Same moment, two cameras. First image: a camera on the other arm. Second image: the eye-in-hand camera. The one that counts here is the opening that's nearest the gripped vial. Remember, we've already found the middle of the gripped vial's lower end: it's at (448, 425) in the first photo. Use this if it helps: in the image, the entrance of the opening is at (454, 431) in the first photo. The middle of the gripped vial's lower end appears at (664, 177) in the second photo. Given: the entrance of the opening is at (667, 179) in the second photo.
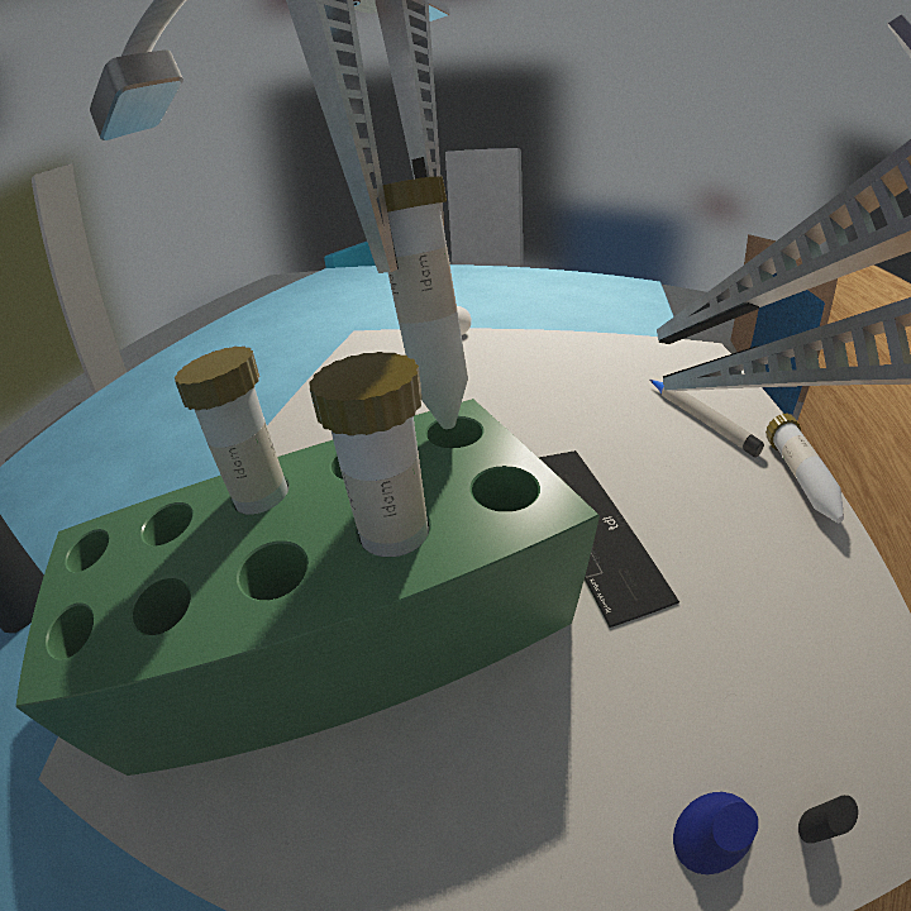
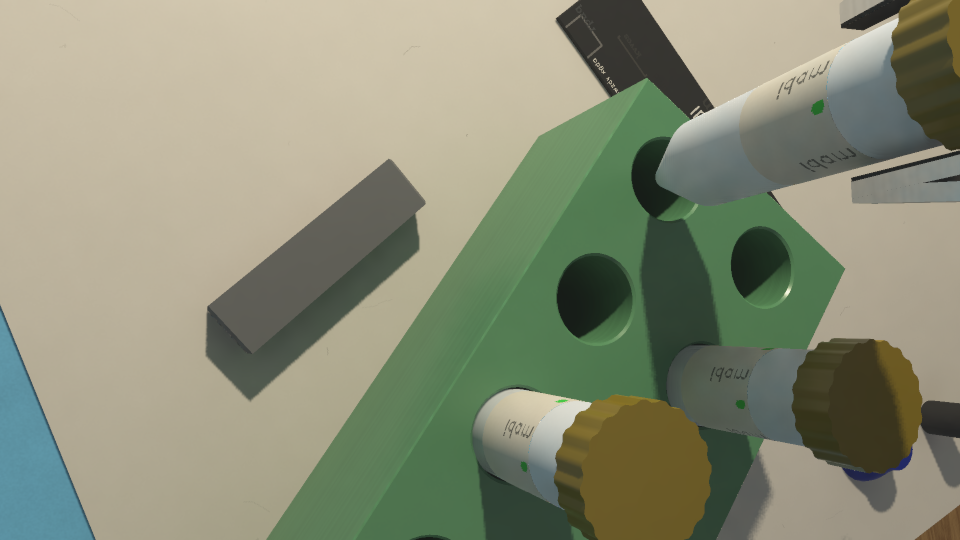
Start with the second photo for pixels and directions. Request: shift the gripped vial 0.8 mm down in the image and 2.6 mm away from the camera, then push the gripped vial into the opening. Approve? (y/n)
No. Swing the gripped vial's rear end 6.3 deg away from the camera, pivoting on its tip. Then make that move, and guide it straight in.
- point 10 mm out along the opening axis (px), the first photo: (453, 410)
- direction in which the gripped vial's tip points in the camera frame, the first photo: [0.16, 0.83, 0.54]
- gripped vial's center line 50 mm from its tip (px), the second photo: (787, 131)
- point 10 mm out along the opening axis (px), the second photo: (690, 172)
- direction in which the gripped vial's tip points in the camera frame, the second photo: [-0.27, 0.07, 0.96]
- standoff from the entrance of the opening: 2.0 mm
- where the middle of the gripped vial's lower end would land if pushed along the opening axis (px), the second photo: (660, 179)
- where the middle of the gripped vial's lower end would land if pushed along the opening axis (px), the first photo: (448, 429)

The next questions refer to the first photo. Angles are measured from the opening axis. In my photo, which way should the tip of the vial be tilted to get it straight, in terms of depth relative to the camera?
Away from the camera
